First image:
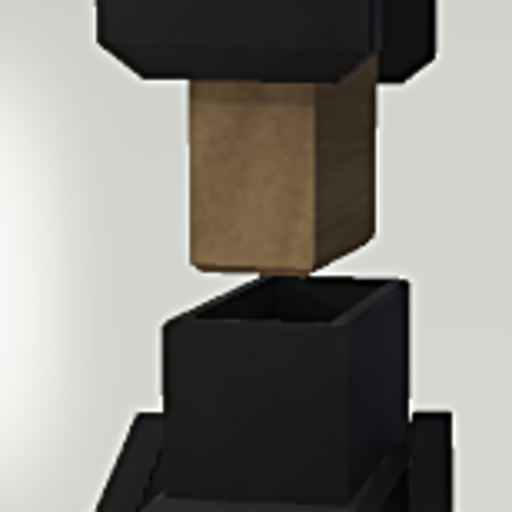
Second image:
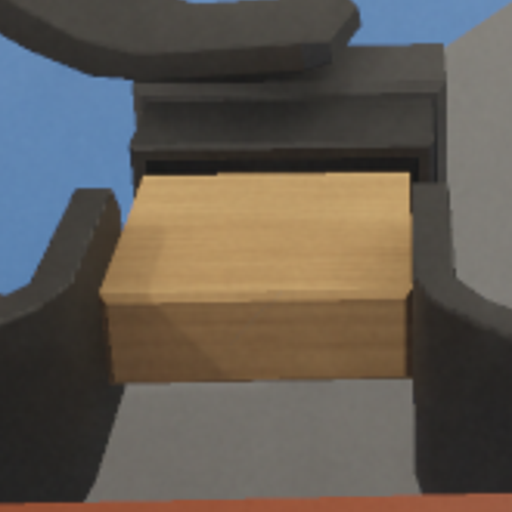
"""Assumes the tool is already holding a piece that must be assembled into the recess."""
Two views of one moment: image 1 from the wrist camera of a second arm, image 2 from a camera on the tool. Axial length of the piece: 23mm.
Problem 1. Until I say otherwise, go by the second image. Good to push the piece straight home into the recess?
Yes. It's lined up and straight, so slide it straight in.
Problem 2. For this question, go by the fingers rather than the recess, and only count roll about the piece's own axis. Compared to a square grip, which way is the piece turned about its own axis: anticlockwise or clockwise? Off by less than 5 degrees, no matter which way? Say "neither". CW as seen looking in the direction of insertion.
neither
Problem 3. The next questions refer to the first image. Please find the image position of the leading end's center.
(291, 257)
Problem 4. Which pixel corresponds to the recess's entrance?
(299, 296)
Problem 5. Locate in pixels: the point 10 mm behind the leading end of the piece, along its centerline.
(291, 108)
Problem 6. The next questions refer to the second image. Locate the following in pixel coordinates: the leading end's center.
(279, 212)
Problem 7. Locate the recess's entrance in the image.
(284, 204)
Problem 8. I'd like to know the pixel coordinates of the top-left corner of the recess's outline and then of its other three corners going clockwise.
(145, 160), (418, 157), (419, 247), (153, 251)
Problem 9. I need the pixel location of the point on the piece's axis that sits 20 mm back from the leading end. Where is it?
(261, 321)
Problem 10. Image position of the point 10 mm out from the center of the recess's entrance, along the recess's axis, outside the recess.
(276, 253)
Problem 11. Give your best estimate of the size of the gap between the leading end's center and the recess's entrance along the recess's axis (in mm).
3 mm
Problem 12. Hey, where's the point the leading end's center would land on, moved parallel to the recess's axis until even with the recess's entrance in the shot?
(281, 199)
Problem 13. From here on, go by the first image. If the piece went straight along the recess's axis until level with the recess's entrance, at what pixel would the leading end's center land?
(291, 297)
